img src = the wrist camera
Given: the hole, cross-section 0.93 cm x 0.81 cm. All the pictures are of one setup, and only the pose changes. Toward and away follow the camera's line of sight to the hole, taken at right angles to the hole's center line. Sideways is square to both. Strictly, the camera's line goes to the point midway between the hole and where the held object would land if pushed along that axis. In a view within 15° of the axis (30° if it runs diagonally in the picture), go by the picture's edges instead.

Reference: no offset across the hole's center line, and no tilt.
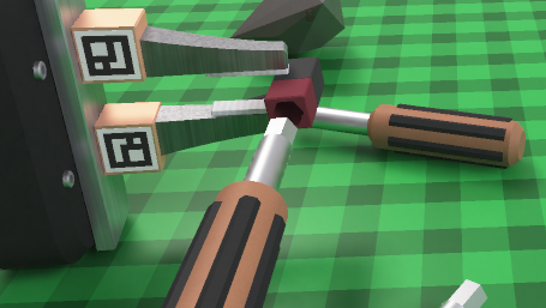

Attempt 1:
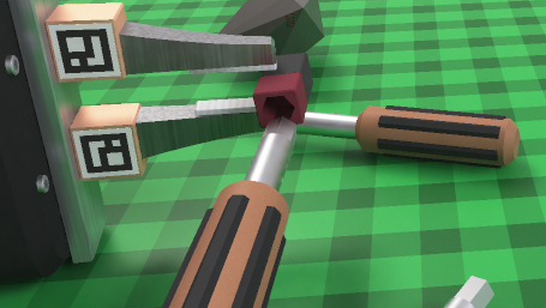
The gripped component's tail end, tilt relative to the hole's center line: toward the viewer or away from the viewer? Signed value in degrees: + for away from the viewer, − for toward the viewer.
3
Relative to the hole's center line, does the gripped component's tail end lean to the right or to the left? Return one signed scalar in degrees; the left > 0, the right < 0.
2
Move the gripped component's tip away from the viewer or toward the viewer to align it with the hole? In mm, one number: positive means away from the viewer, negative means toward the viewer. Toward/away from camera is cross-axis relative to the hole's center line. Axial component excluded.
-5.3
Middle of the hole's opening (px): (278, 109)
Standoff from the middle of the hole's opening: 0.4 mm

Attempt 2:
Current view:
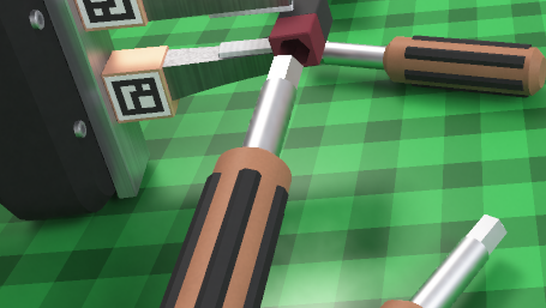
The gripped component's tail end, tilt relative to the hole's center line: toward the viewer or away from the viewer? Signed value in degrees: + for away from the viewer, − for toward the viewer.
9
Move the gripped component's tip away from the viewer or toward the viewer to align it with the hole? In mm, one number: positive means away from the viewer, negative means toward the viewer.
3.3
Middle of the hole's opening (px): (294, 52)
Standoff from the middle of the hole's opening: 12.9 mm

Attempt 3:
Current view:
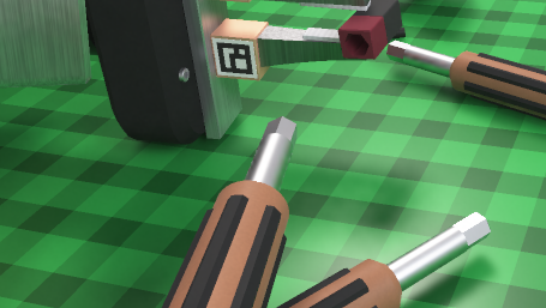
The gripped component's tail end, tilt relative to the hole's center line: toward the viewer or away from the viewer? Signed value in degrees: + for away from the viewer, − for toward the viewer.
-14
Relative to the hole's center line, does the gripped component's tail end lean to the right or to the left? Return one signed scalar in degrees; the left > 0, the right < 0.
-11
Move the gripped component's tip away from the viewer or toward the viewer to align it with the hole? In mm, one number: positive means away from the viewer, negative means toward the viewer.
-1.5
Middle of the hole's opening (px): (356, 44)
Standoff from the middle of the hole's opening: 51.5 mm
